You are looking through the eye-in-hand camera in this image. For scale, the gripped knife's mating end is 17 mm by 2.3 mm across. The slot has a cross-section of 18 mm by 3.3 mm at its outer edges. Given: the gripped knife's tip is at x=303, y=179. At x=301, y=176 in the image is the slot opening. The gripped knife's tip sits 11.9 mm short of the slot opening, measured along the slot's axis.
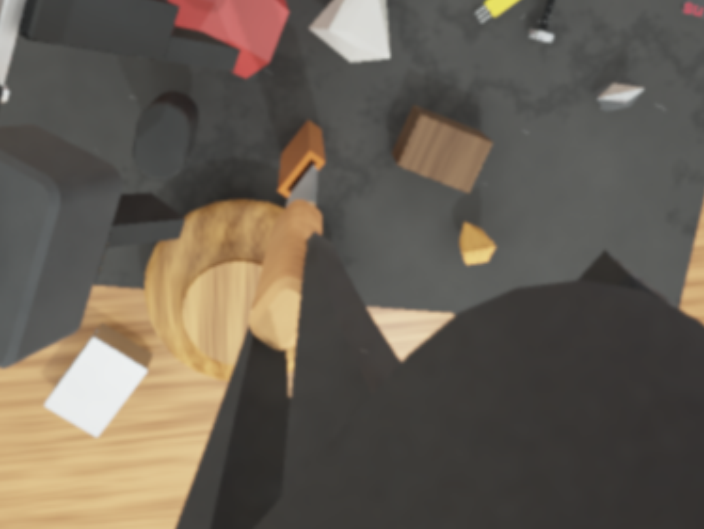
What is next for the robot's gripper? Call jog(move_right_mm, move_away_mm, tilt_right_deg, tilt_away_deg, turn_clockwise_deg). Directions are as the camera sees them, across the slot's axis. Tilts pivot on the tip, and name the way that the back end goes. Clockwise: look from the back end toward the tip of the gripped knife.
jog(-0.8, 2.7, 2, 6, 0)

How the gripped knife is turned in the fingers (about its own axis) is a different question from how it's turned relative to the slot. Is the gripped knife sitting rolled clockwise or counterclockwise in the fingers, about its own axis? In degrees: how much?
counterclockwise, 0.2°
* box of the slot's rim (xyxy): [286, 158, 317, 194]
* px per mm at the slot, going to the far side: 2.2
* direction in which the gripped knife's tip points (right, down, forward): [0.02, -0.10, 0.99]
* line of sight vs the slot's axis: 18.4°
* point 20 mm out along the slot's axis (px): x=301, y=191
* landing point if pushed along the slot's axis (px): x=303, y=170
